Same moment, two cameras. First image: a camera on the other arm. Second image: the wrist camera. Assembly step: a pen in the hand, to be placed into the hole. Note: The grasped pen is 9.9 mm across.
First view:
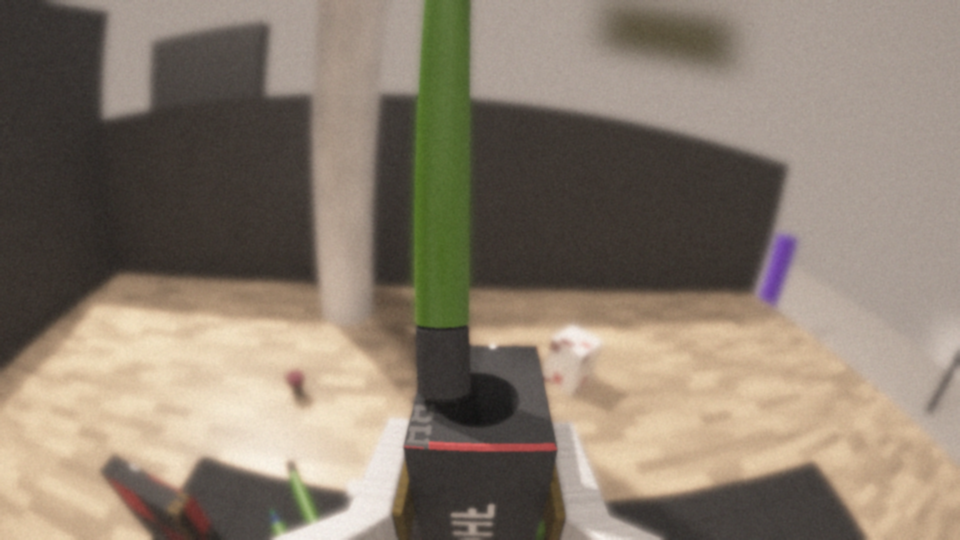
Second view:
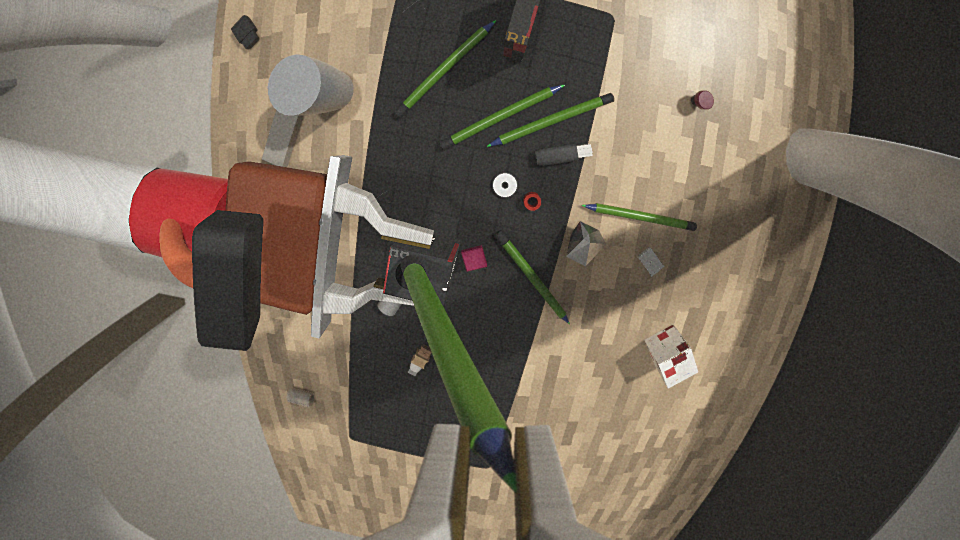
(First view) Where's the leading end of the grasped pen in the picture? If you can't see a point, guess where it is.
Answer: (443, 394)
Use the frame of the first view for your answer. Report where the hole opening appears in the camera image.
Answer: (477, 397)
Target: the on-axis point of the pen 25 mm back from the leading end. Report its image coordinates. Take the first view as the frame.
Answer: (442, 258)
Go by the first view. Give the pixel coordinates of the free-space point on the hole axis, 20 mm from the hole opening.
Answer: (478, 304)
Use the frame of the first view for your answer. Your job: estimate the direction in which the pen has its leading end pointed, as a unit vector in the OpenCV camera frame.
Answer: [0.00, 1.00, 0.04]
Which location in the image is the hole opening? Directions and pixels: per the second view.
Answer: (410, 275)
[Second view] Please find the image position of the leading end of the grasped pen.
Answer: (410, 264)
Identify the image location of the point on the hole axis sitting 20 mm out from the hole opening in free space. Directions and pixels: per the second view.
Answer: (401, 288)
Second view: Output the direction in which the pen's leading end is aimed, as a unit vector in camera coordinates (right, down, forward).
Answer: [-0.30, -0.34, 0.89]
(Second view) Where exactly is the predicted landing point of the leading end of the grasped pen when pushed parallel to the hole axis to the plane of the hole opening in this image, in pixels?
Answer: (410, 263)
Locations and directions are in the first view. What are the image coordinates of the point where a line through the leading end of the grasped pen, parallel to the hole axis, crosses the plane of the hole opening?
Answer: (443, 400)
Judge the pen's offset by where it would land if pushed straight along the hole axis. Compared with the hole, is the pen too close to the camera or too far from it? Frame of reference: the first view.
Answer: Too close
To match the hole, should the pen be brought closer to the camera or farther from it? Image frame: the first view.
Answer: Farther
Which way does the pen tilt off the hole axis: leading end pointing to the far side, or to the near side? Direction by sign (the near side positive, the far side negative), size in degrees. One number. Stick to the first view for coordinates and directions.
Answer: 20
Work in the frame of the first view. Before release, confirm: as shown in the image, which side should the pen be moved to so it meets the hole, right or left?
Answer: Right
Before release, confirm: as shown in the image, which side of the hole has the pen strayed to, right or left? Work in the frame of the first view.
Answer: Left
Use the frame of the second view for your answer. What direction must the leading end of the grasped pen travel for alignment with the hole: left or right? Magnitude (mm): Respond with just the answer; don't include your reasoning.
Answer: 0 mm
